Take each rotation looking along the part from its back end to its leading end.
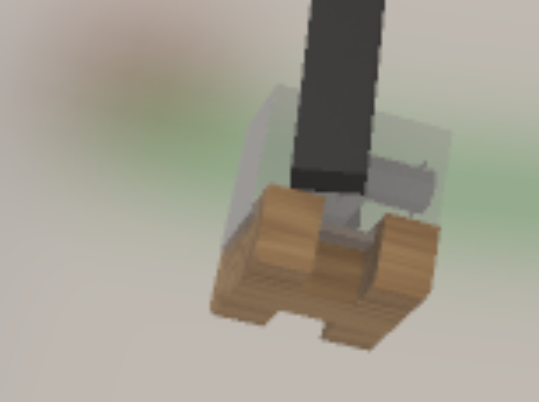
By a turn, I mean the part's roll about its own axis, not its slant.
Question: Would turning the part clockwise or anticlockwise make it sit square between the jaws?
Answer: clockwise
